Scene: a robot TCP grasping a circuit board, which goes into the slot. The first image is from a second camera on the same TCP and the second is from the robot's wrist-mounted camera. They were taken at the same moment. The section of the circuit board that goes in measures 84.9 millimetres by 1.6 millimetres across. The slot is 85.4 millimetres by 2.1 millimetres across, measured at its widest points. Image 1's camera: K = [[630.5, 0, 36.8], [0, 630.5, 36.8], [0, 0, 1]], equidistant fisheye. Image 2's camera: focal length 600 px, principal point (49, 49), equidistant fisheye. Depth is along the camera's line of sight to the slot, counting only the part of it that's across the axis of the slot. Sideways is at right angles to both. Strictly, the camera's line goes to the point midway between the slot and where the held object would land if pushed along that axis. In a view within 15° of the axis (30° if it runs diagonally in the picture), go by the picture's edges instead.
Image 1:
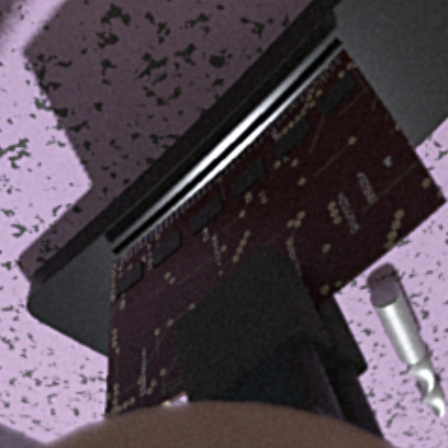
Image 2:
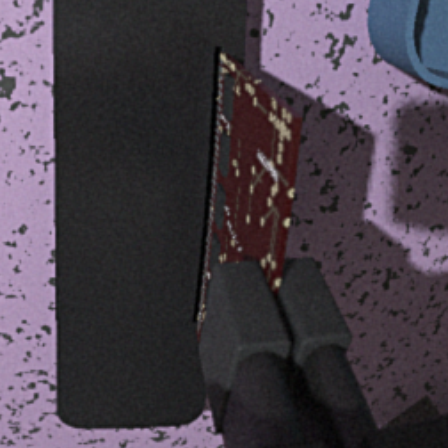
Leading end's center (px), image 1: (222, 169)
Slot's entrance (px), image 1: (220, 158)
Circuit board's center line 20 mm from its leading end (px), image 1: (233, 221)
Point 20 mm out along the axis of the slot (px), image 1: (230, 207)
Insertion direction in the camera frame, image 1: [0.12, -0.40, 0.91]
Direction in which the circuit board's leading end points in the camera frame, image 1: [0.12, -0.40, 0.91]
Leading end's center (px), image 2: (213, 207)
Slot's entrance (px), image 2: (209, 199)
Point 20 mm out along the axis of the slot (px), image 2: (224, 232)
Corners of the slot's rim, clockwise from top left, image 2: (214, 53), (222, 53), (200, 319), (193, 319)
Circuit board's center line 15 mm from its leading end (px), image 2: (224, 233)
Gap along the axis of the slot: 5.0 mm
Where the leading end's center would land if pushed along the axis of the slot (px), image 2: (209, 199)
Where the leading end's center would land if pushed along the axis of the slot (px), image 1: (220, 158)
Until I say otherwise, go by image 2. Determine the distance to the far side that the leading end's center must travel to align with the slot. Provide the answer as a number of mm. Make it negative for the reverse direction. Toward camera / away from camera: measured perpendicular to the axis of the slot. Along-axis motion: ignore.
-0.1
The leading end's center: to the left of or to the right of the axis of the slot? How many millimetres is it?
Left, 0.1 mm
